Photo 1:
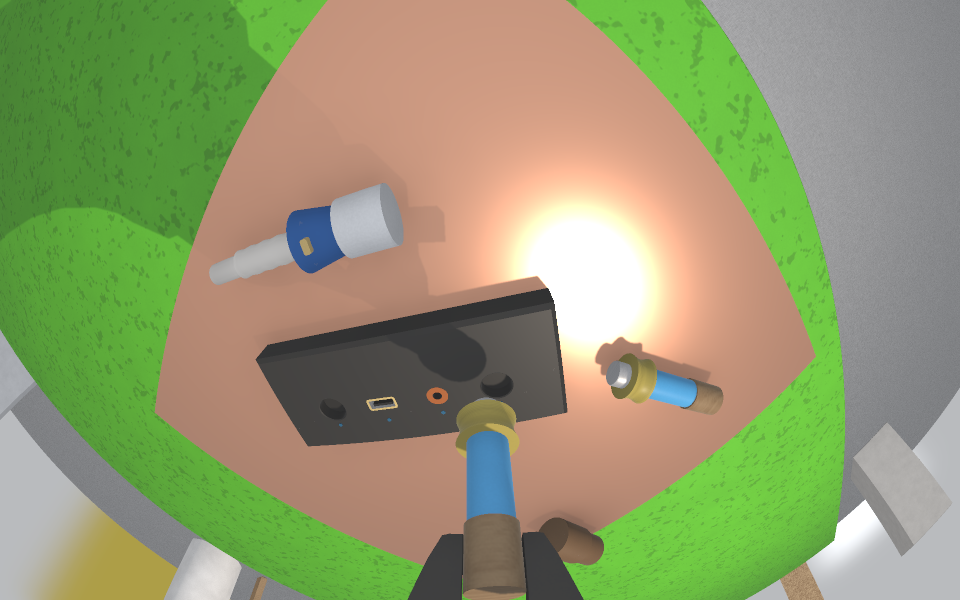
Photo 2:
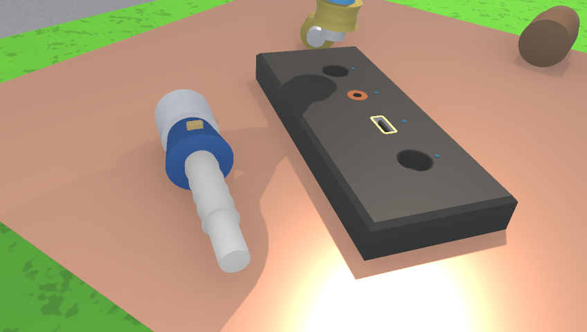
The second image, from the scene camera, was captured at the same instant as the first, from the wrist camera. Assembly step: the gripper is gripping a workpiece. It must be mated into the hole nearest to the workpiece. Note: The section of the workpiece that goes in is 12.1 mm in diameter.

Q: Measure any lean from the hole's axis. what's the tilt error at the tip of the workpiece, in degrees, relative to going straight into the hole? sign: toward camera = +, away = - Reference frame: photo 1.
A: +4°
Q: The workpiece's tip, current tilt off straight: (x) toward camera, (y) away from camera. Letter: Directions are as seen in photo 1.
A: x
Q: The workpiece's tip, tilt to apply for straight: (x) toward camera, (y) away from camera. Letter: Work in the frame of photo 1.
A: y
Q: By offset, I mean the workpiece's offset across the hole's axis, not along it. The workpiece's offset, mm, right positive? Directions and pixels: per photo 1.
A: -5.1 mm
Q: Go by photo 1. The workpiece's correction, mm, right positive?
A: 5.1 mm
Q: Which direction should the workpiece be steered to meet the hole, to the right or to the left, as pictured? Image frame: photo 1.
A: It should be steered to the right.
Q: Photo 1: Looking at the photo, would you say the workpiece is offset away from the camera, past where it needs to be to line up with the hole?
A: No
